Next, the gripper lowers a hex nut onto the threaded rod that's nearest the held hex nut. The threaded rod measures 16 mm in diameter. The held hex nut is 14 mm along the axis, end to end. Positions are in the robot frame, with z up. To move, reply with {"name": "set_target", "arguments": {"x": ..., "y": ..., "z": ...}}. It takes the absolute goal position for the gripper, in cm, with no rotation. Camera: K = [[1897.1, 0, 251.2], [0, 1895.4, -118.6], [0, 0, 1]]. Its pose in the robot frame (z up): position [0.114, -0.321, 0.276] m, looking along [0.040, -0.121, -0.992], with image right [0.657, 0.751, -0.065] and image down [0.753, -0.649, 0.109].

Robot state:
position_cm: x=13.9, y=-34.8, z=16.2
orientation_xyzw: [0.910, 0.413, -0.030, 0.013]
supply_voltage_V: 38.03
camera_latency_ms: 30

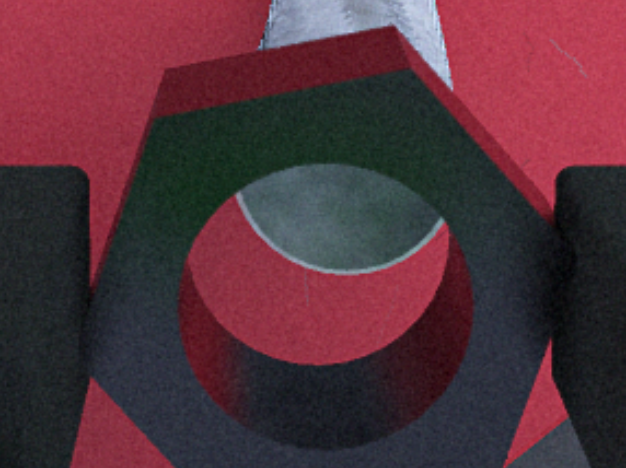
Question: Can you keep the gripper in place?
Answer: {"name": "set_target", "arguments": {"x": 13.9, "y": -34.8, "z": 16.2}}
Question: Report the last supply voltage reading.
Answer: 38.03 V
